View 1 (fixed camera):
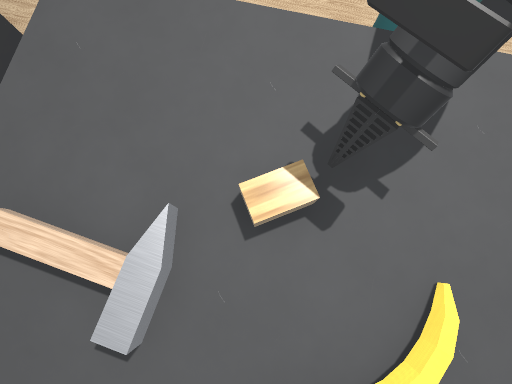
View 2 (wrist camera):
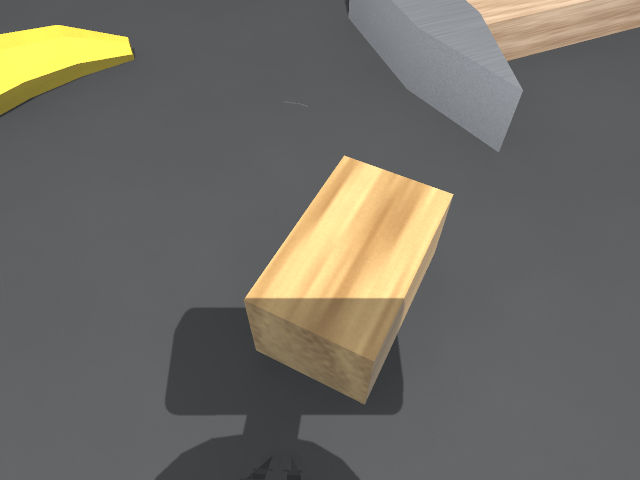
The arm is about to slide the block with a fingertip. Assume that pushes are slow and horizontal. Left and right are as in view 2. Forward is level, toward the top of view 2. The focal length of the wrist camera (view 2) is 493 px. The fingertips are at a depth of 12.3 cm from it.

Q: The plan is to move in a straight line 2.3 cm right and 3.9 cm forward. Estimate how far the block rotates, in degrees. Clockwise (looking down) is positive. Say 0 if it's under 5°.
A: -14

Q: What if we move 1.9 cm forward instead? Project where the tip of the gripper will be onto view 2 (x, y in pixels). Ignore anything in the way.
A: [286, 396]
